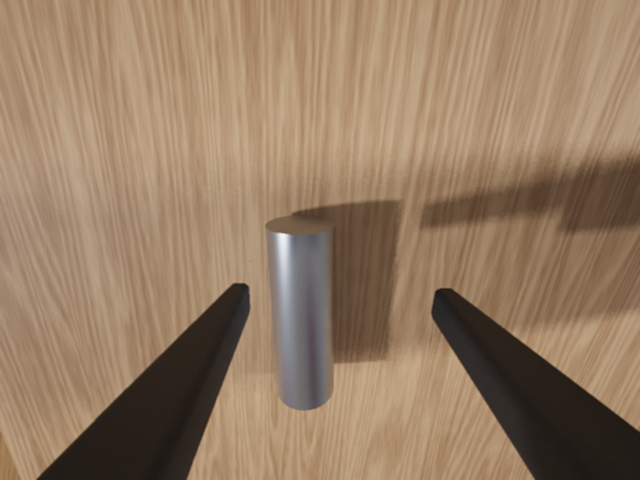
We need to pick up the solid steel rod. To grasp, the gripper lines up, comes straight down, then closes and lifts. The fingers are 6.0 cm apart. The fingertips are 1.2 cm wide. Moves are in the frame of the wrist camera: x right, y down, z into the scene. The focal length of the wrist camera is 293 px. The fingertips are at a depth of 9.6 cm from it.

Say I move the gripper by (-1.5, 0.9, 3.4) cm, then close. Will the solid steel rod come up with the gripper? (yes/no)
no

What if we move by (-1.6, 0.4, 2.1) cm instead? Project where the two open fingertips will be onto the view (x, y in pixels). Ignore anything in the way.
(222, 298) and (373, 302)

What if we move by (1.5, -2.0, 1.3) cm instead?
(298, 235) and (458, 240)

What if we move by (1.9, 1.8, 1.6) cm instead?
(310, 335) and (465, 338)

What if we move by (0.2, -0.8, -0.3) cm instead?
(255, 273) and (444, 278)
